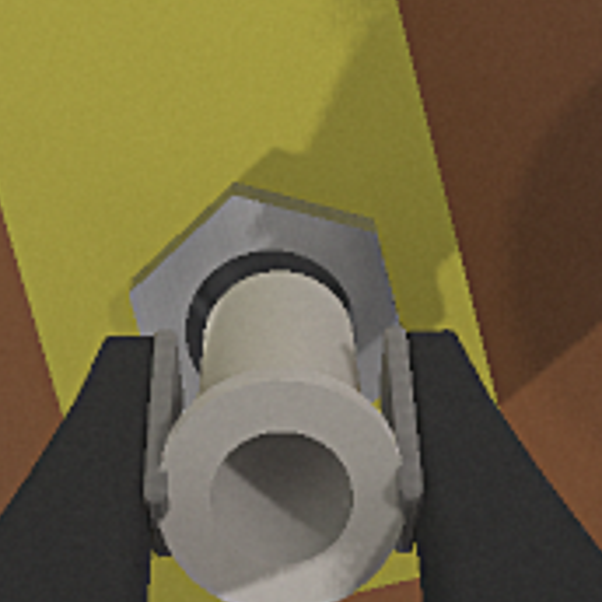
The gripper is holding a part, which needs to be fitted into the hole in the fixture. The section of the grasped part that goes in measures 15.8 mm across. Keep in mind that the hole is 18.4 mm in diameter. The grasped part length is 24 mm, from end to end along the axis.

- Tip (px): (278, 342)
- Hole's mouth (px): (270, 331)
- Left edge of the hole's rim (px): (185, 332)
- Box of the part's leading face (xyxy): [204, 271, 352, 411]
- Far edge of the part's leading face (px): (279, 411)
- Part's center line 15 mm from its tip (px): (280, 430)
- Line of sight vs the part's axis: 30 deg
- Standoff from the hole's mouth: 2 mm
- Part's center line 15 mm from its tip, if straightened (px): (280, 430)
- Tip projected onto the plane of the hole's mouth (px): (278, 330)
